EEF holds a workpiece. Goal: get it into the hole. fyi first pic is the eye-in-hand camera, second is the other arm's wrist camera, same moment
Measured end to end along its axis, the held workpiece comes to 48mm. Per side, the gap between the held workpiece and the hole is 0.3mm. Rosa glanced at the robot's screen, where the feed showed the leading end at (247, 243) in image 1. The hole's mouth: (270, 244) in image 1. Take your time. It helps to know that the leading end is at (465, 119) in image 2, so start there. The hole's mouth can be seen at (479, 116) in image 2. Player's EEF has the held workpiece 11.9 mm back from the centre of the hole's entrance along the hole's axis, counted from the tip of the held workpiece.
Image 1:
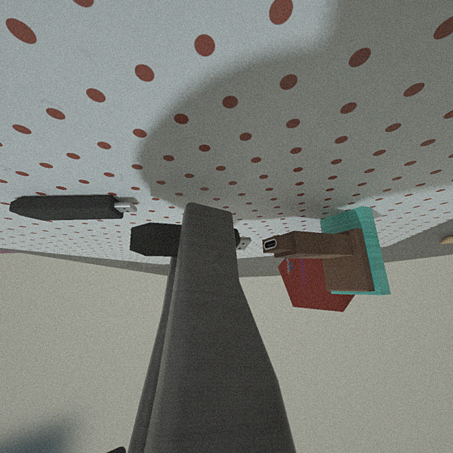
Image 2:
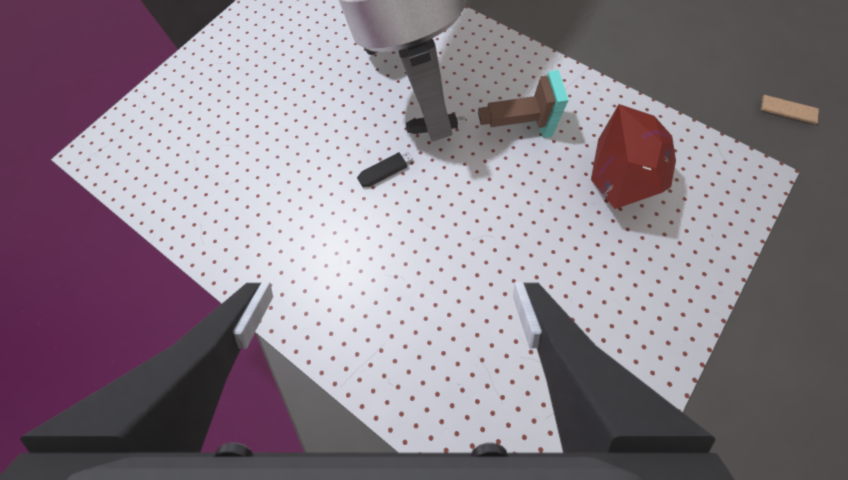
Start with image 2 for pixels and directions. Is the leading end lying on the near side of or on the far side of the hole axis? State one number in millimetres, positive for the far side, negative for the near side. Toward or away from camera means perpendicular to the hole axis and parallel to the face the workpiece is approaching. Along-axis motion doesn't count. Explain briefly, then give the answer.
Image 2: leading end at (465, 119), hole at (479, 116)
Image 1: leading end at (247, 243), hole at (270, 244)
Let g be the gap along the axis, d the offset away from image 2's camera, and s the offset downward in image 2
s ≈ 0.5 mm
In image 2 it looks 11.6 mm out along the axis: 0.98 g + 0.19 d = 11.6
In image 1 it looks 0.3 mm across the axis (down is positive): -0.91 d - 0.41 s = 0.3
Solving: g = 11.9 mm, d = -0.6 mm
Answer: -0.6

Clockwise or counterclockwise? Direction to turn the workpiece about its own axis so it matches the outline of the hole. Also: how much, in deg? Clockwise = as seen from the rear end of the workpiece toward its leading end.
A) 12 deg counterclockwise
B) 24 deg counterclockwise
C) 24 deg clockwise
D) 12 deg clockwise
C
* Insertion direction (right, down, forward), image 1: [0.91, 0.07, 0.41]
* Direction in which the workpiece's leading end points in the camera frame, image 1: [0.91, 0.07, 0.41]
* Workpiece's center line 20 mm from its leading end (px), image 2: (440, 122)
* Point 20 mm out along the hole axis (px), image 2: (455, 120)
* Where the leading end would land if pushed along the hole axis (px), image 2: (479, 117)
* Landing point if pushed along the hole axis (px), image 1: (269, 244)

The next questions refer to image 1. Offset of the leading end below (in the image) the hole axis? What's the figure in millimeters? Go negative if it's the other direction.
+0.3
